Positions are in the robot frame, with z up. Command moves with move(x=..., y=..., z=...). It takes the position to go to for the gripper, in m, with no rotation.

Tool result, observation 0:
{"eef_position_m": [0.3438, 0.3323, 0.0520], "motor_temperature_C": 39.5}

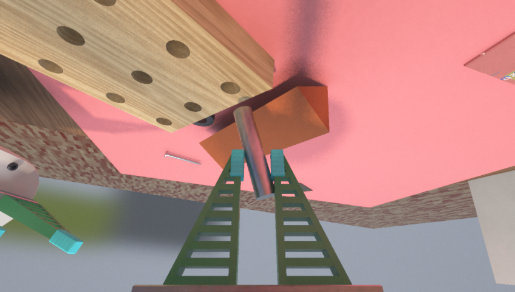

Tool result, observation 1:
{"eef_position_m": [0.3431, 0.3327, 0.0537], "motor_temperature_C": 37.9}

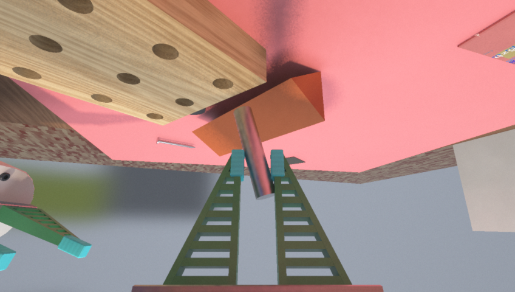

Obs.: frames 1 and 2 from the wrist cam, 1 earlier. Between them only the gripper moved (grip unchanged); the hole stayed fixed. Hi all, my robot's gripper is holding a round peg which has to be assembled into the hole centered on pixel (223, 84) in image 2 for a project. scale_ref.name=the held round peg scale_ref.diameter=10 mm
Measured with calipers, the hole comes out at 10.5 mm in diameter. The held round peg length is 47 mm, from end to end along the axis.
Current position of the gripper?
[0.3431, 0.3327, 0.0537]
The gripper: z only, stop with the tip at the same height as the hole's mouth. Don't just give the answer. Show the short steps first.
Now at [0.3431, 0.3327, 0.0537]
Move by [0.0000, 0.0000, -0.0107]
x: 0.3431 + 0.0000 = 0.3431
y: 0.3327 + 0.0000 = 0.3327
z: 0.0537 - 0.0107 = 0.0430
Answer: move(x=0.3431, y=0.3327, z=0.0430)
